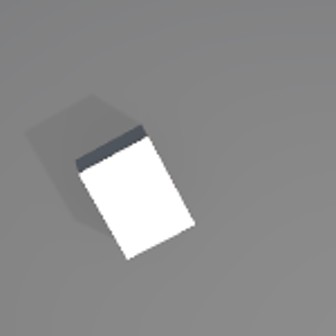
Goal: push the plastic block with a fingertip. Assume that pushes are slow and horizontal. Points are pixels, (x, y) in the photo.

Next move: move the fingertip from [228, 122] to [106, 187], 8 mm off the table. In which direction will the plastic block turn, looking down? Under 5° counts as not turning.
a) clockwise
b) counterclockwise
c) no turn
b
